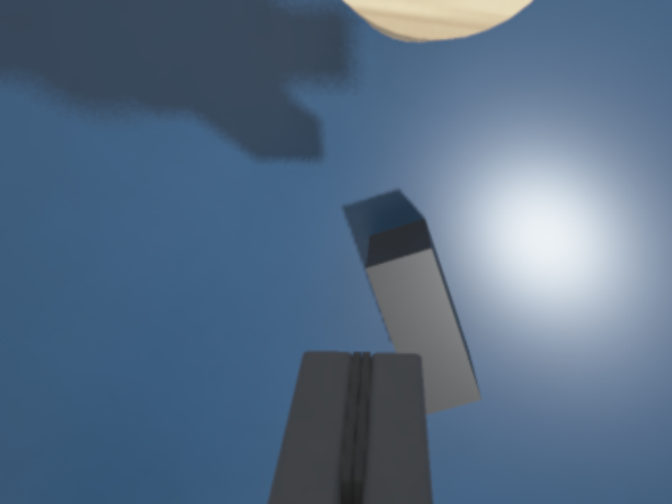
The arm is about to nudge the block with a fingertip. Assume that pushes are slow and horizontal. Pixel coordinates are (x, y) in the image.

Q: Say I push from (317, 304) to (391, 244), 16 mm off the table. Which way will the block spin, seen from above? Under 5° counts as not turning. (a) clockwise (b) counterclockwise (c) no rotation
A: a
